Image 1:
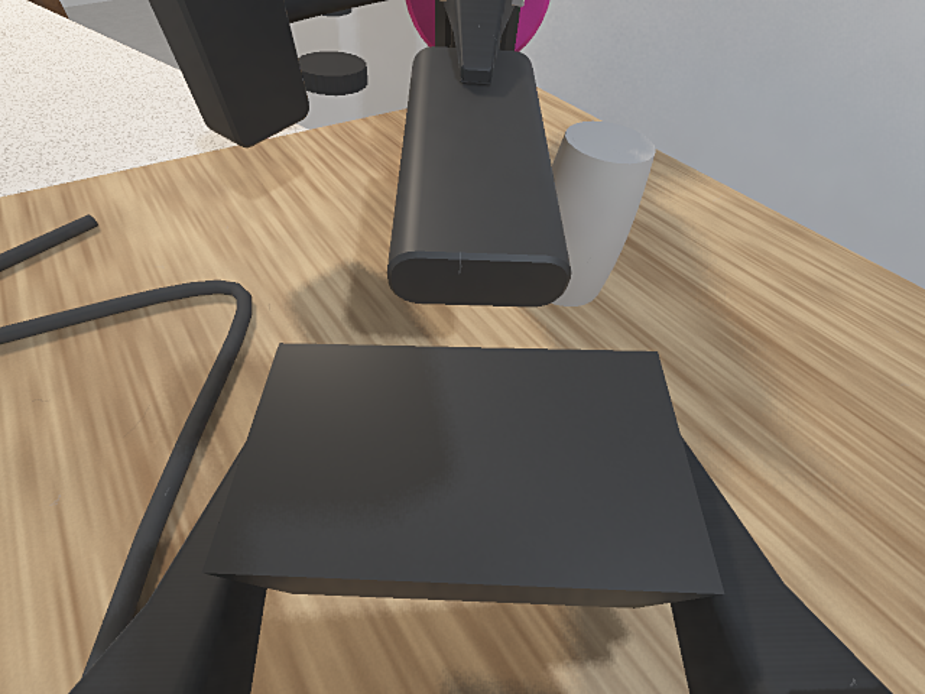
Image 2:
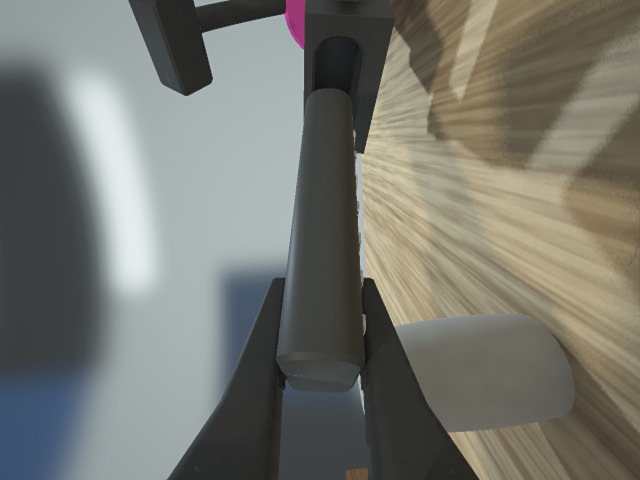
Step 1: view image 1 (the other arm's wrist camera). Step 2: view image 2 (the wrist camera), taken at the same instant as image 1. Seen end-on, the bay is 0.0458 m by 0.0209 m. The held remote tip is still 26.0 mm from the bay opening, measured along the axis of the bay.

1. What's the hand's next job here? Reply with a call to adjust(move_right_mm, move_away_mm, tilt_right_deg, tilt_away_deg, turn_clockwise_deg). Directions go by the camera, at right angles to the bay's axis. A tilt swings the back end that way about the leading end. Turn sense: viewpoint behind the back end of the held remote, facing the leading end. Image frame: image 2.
adjust(4.2, -4.7, 2, 2, 4)
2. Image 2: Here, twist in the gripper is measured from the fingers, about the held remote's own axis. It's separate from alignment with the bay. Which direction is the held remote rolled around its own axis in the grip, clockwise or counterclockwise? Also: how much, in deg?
0°
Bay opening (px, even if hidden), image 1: (453, 387)
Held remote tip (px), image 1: (478, 284)
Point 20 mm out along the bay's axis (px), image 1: (456, 313)
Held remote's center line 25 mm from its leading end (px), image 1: (476, 213)
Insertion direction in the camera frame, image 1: [-0.04, 0.82, -0.57]
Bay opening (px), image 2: (336, 92)
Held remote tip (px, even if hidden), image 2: (328, 135)
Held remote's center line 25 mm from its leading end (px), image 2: (327, 174)
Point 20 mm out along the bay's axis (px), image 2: (337, 117)
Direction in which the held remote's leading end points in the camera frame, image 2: [0.04, -0.81, 0.59]
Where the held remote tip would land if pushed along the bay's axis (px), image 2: (327, 101)
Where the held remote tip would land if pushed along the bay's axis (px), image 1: (477, 379)
